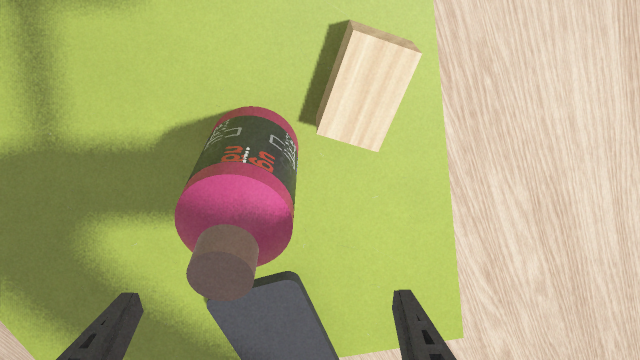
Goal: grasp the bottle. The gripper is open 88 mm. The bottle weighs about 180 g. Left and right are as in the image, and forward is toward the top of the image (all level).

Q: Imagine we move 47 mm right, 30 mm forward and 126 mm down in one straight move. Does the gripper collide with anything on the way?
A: Yes.

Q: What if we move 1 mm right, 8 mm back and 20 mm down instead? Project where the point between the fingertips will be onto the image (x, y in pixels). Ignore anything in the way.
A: [275, 277]

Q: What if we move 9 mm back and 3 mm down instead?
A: [269, 312]

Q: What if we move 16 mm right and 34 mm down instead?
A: [313, 239]

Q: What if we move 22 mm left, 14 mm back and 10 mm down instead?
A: [214, 307]

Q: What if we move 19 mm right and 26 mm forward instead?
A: [320, 240]

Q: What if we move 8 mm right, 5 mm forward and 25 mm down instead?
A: [291, 242]
